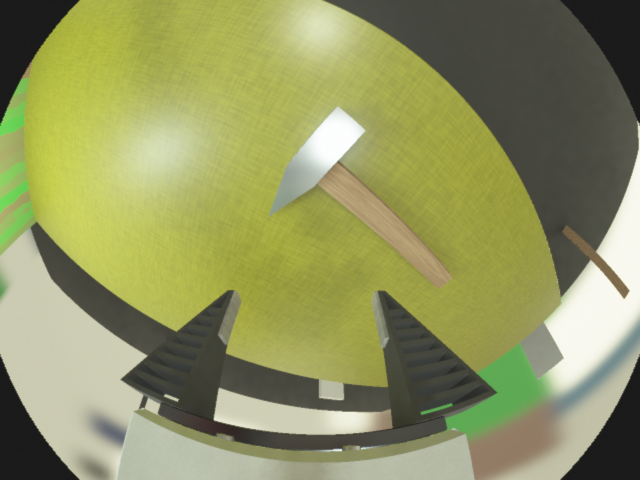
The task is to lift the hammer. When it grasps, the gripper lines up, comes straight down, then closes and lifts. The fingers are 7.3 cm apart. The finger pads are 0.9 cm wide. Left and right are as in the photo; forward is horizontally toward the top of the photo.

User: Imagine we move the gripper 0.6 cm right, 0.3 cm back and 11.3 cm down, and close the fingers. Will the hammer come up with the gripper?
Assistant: No
